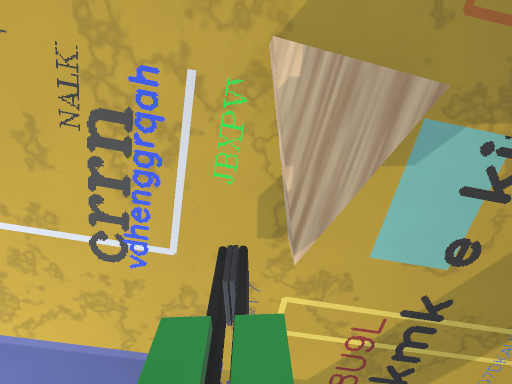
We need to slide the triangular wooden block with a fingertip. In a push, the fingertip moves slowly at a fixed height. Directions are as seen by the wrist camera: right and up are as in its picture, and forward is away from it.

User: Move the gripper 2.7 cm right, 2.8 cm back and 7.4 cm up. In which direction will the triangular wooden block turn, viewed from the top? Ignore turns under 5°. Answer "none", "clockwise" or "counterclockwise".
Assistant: clockwise
